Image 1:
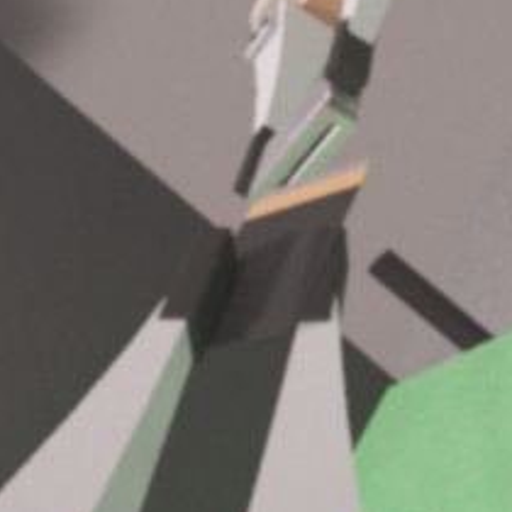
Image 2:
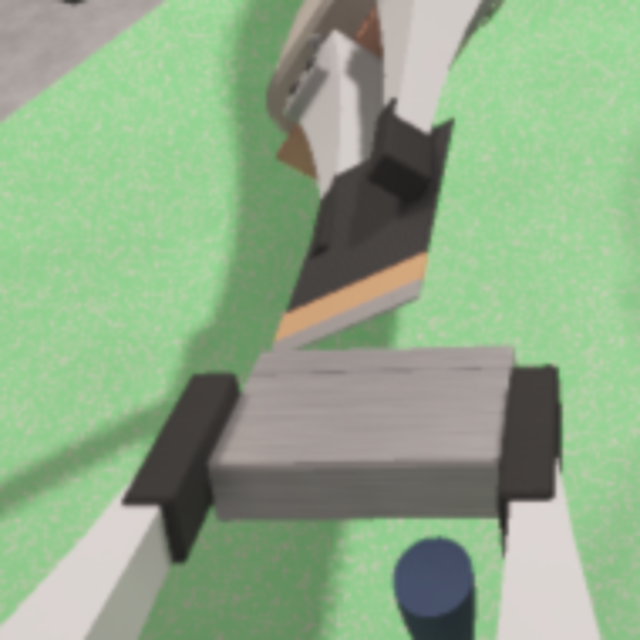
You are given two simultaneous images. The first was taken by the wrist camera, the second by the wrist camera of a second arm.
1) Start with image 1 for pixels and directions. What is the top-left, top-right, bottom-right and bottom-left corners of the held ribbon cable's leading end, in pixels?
(263, 192), (370, 157), (372, 160), (265, 195)
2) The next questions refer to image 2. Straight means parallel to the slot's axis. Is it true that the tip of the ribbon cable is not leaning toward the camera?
Yes
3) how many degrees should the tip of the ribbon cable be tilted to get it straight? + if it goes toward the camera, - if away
+10°
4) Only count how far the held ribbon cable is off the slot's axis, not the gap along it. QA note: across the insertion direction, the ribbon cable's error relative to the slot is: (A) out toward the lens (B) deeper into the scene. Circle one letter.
B
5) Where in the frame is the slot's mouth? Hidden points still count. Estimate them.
(389, 374)
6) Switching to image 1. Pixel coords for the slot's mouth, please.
(299, 166)
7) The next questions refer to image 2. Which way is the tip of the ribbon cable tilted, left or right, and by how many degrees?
Right, 3 degrees
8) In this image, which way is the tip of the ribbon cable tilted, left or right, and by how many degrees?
Right, 3 degrees
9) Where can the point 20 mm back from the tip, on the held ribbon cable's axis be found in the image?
(365, 246)
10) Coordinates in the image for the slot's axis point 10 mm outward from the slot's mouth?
(400, 334)
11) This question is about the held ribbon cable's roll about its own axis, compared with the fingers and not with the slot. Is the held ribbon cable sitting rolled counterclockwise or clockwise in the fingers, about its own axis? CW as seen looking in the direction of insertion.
Counterclockwise
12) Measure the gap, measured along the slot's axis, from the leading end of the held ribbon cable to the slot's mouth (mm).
13
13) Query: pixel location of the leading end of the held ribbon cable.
(342, 330)
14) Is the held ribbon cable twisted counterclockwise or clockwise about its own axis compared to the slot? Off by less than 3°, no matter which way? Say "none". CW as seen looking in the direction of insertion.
Clockwise
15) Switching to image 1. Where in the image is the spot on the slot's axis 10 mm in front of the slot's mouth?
(291, 193)
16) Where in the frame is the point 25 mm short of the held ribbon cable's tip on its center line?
(274, 248)
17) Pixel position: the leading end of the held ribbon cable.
(316, 177)
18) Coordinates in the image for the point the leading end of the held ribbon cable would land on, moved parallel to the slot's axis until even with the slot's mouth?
(324, 141)
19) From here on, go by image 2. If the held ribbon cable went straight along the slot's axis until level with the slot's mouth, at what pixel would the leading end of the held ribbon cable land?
(322, 381)
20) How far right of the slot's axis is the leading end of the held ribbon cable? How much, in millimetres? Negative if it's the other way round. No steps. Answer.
-9
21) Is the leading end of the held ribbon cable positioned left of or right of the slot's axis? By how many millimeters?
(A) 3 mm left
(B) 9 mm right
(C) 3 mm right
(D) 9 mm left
D
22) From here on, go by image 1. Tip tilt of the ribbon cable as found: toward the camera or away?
As found, the tip is tilted 3° away from the camera.
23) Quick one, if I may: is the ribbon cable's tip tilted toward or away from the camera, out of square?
Away
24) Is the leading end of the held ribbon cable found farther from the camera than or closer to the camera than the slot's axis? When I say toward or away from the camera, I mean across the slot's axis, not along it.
Closer
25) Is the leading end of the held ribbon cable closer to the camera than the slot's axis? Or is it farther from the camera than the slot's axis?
Closer
